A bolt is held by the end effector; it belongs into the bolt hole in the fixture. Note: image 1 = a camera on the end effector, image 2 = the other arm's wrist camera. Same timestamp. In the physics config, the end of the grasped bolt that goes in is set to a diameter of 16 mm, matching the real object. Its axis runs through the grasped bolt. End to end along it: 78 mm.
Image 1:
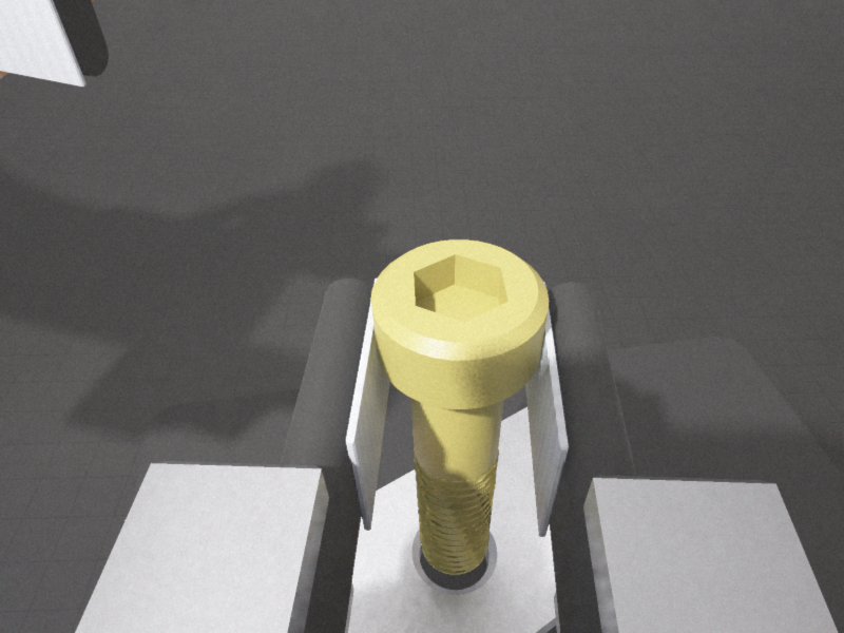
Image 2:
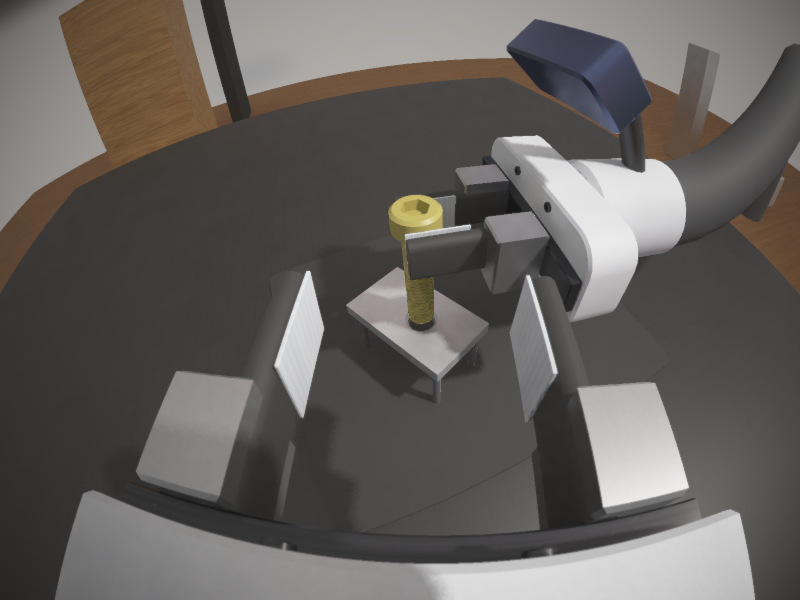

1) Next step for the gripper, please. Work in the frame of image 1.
It's lined up and straight, so push it straight in.
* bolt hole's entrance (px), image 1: [454, 551]
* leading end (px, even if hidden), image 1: [454, 542]
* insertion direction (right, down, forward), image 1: [-0.01, 0.71, 0.70]
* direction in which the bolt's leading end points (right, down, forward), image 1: [0.02, 0.72, 0.70]
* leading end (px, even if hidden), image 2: [421, 314]
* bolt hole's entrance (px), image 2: [421, 318]
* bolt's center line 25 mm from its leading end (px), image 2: [419, 286]
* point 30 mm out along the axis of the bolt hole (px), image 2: [419, 284]
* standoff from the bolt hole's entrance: 4.7 mm
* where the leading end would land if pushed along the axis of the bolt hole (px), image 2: [421, 319]
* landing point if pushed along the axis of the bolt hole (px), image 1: [453, 551]
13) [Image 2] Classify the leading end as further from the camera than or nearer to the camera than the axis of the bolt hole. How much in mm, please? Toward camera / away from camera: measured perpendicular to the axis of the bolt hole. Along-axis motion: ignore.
0.3 mm nearer
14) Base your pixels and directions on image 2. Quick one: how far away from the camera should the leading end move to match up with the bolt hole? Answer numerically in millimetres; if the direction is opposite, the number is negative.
0.3
